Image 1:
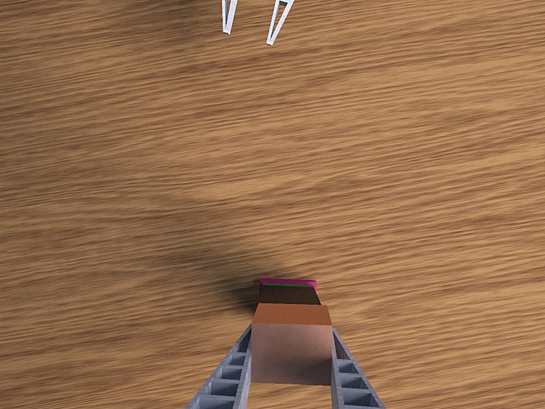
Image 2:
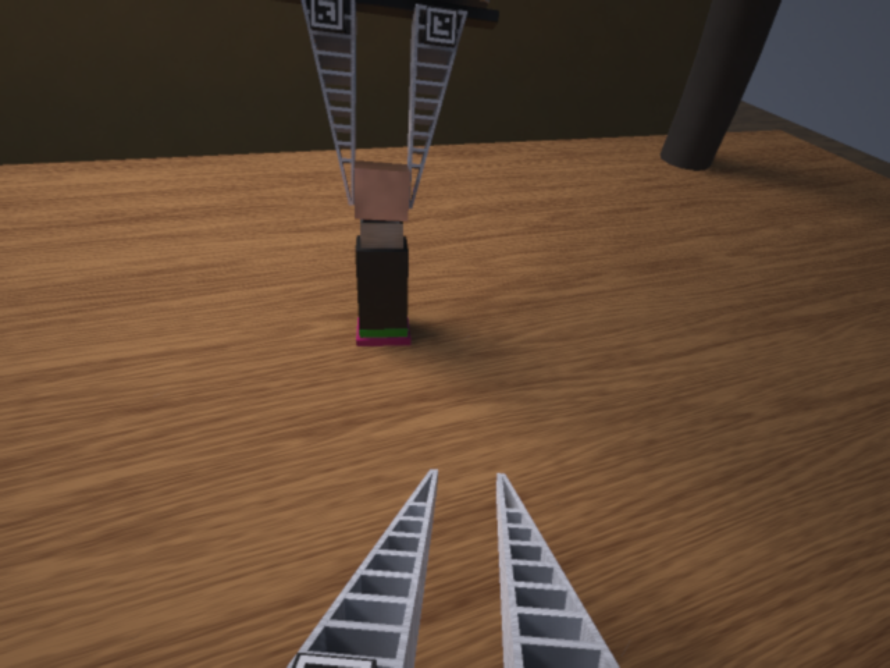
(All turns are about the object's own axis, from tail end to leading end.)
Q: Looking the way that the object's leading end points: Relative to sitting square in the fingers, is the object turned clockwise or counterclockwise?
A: counterclockwise
